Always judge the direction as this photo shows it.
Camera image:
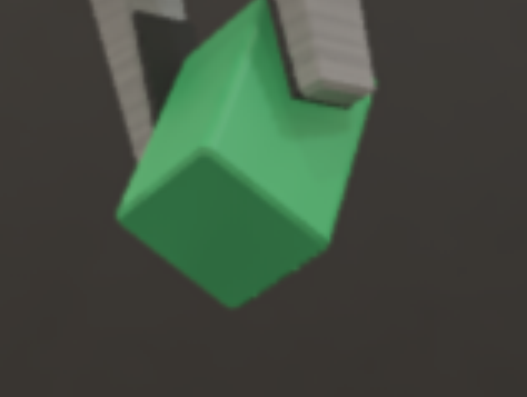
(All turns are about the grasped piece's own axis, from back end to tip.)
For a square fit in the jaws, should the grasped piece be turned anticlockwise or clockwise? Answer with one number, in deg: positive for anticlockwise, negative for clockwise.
-10
